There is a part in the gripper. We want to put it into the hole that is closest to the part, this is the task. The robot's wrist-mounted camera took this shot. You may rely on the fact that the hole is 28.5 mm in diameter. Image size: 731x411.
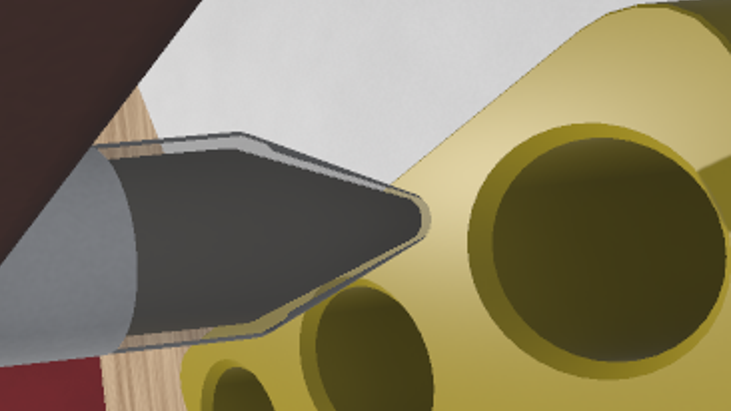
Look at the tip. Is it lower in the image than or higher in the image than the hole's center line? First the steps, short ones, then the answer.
Tip at (410, 218), hole at (578, 252)
Gap along the axis ≈ 18.6 mm
Pushed straight in, it lands at (543, 204)
Its miss has a component of 51.5 px up in the image
Scale that way ≈ 7.74 px/mm
Offset = 51.5 / 7.74 = 6.7 mm
=> higher

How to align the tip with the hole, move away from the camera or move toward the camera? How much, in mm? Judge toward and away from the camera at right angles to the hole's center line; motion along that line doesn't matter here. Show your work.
Tip at (410, 218), hole at (578, 252)
Gap along the axis ≈ 18.6 mm
Pushed straight in, it lands at (543, 204)
Its miss has a component of 27.2 px away from the camera
Scale that way ≈ 7.58 px/mm
Offset = 27.2 / 7.58 = 3.6 mm
=> 3.6 mm toward

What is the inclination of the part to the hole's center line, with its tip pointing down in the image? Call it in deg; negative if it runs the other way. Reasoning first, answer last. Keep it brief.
Tip at (410, 218)
50 mm back along its center line: (36, 255)
If it were straight, that would be at (35, 258)
The difference has a component of 2.3 px up in the image
At about 7.94 px/mm, that's 2.3 / 7.94 = 0.3 mm
Its rear end leans asin(0.3 / 50) = 0° that way
=> 0

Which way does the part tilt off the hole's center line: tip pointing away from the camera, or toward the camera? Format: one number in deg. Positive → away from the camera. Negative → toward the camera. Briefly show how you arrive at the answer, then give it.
Tip at (410, 218)
50 mm back along its center line: (36, 255)
If it were straight, that would be at (35, 258)
The difference has a component of 1.2 px toward the camera
At about 2.54 px/mm, that's 1.2 / 2.54 = 0.5 mm
Its rear end leans asin(0.5 / 50) = 1° that way, so its tip points away from the camera
=> 1
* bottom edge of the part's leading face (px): (413, 243)
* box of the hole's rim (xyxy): [479, 139, 708, 363]
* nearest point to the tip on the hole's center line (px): (439, 267)
